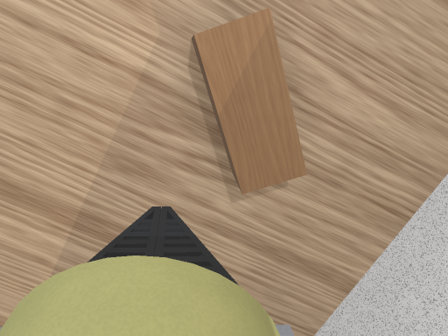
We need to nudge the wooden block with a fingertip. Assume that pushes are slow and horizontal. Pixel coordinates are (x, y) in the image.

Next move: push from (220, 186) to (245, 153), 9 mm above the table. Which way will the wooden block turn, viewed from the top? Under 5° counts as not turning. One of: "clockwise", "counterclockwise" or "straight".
counterclockwise
